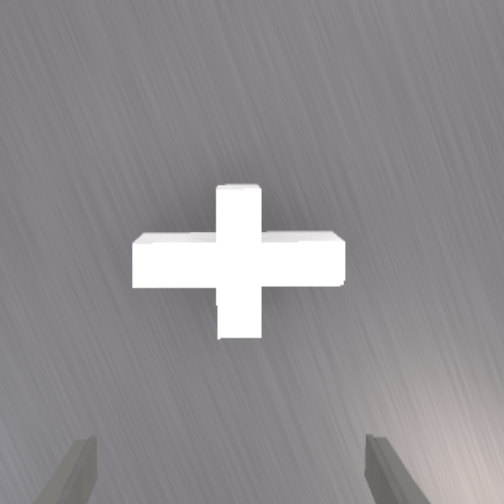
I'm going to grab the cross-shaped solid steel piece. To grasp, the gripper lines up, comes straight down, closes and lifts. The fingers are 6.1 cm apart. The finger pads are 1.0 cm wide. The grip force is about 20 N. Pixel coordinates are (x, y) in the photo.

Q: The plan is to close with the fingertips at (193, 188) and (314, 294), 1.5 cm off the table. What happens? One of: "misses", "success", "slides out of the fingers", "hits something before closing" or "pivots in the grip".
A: success
